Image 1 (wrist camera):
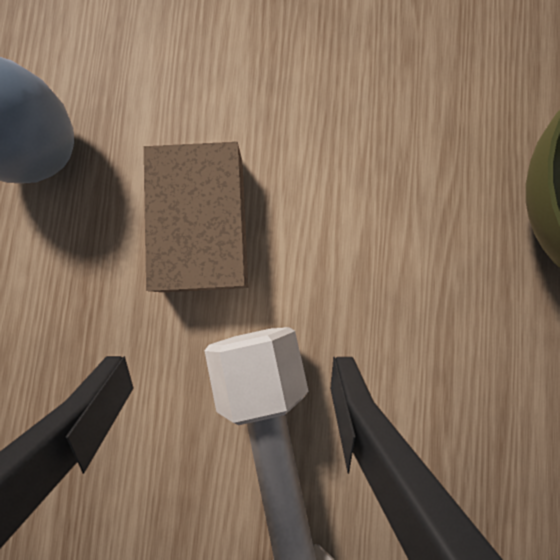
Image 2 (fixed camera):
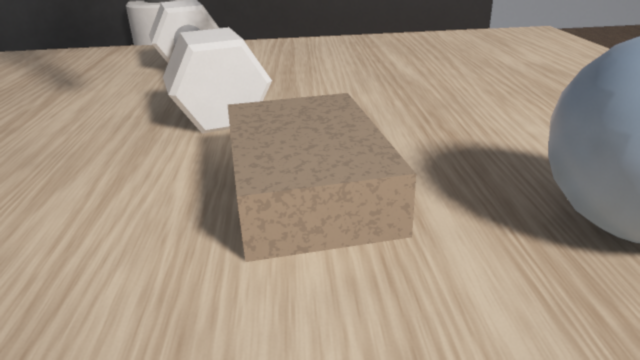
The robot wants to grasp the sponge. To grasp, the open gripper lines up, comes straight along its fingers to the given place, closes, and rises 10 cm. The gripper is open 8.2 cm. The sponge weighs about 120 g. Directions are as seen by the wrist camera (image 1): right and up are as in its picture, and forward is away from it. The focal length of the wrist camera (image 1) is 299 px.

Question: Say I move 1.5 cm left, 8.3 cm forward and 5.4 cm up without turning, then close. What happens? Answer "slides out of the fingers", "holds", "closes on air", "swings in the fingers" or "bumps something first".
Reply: bumps something first
